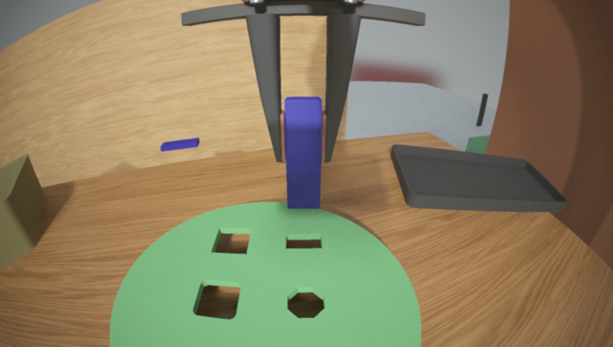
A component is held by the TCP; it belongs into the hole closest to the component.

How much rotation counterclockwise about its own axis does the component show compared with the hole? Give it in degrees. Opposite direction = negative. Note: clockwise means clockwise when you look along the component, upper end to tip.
-1
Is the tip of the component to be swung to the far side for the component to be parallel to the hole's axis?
yes
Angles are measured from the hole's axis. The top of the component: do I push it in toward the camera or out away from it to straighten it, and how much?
In toward the camera, 9 degrees
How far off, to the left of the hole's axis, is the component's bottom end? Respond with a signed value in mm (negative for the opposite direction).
0.0
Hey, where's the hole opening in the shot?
[303, 241]
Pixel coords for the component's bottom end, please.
[303, 206]
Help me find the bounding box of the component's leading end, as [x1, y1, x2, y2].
[289, 203, 318, 208]
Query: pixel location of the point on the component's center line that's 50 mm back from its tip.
[303, 110]
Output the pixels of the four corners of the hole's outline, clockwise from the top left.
[286, 234], [320, 233], [322, 248], [285, 248]
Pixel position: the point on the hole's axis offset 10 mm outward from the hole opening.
[303, 229]
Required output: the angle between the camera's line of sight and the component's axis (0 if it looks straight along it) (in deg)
61°
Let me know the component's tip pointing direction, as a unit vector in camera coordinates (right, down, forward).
[0.01, 0.93, 0.36]
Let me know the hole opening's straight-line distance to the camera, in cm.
14.8 cm
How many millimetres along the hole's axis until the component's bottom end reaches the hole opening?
25.9 mm
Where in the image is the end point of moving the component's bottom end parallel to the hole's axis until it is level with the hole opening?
[303, 240]
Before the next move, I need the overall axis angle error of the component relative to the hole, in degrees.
9°
